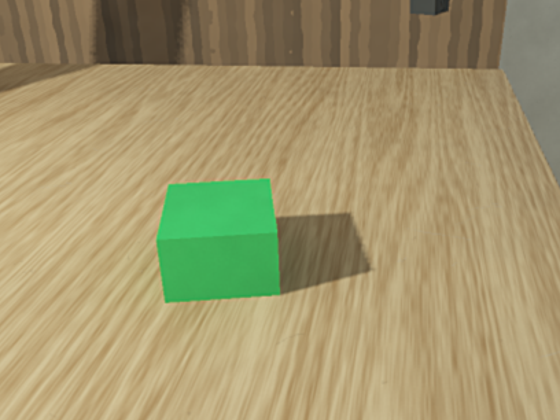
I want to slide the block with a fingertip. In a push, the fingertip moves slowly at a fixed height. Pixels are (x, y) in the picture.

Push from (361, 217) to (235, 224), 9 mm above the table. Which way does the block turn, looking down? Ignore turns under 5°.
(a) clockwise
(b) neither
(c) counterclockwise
c
